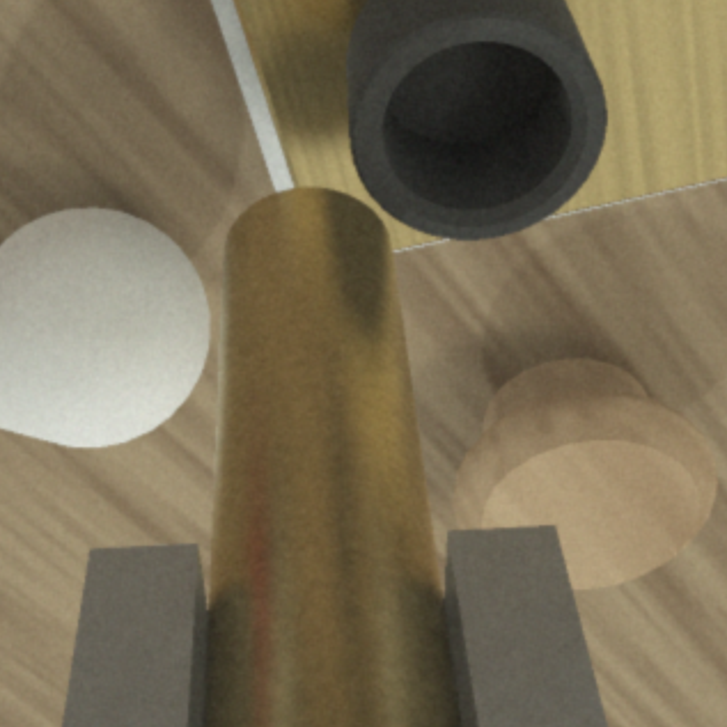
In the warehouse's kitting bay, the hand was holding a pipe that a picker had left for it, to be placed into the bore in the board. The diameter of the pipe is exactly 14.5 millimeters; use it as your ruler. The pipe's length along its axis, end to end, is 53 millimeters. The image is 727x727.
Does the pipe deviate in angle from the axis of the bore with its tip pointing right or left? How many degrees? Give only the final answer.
left, 2°
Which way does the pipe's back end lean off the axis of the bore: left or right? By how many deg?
right, 2°
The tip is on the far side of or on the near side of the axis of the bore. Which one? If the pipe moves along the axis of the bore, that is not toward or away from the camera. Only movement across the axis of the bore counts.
far side
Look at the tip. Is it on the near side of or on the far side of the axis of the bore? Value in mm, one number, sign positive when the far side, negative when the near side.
8.8
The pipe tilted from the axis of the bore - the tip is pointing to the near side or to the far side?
near side
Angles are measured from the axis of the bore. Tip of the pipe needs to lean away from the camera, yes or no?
Yes
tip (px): (308, 257)
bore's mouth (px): (478, 135)
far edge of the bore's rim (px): (481, 216)
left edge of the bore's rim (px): (382, 145)
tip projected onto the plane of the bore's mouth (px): (308, 242)
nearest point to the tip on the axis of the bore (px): (481, 149)
